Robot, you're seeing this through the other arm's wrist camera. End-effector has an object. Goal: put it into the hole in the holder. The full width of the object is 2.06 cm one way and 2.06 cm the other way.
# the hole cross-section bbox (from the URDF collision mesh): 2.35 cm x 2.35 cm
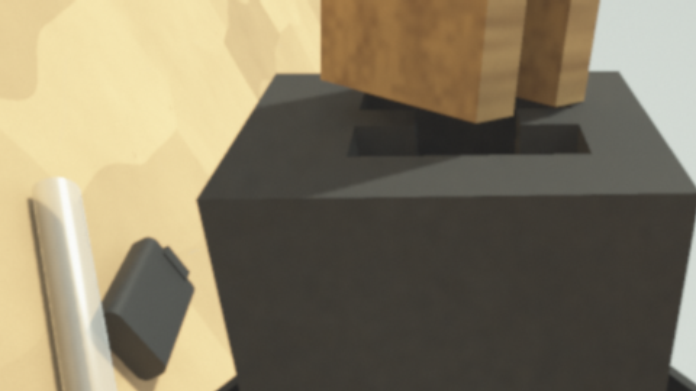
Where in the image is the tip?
(456, 90)
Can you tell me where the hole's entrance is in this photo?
(466, 116)
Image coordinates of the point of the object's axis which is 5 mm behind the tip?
(460, 41)
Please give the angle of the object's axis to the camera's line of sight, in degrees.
79
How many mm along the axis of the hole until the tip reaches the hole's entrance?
1.8 mm
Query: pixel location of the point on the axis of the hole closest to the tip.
(466, 99)
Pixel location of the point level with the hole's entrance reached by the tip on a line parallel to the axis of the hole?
(456, 107)
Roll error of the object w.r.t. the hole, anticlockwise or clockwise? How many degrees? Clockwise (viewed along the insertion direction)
39 deg clockwise
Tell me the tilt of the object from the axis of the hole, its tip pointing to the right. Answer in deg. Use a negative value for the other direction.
-6
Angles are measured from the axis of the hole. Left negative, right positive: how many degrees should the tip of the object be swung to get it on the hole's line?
6°
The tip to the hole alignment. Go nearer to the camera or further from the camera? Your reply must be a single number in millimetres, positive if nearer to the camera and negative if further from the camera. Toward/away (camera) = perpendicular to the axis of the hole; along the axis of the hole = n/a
3.4
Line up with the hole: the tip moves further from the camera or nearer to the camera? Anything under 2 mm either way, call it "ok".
Nearer
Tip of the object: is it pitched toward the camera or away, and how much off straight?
Toward, 5°
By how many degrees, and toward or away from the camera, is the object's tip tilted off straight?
5 degrees, toward the camera.
